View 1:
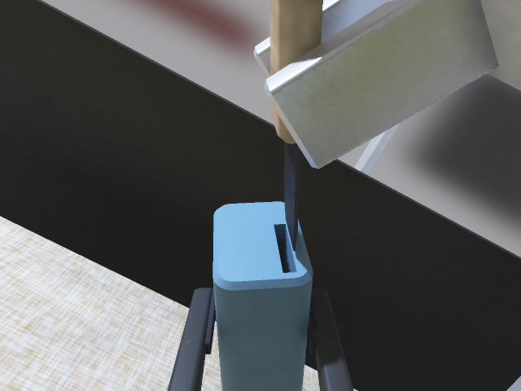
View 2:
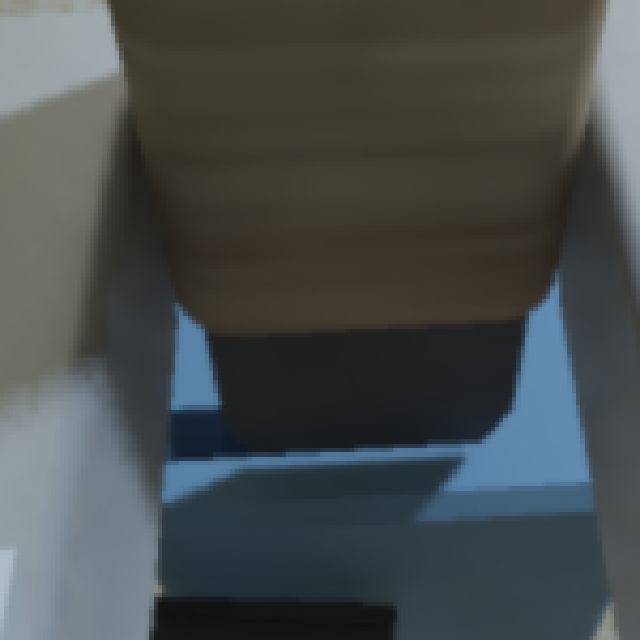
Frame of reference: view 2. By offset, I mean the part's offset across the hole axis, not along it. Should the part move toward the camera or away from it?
away

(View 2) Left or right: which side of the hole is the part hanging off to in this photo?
right

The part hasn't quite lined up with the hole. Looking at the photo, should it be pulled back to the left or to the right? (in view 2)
It should be pulled back to the left.
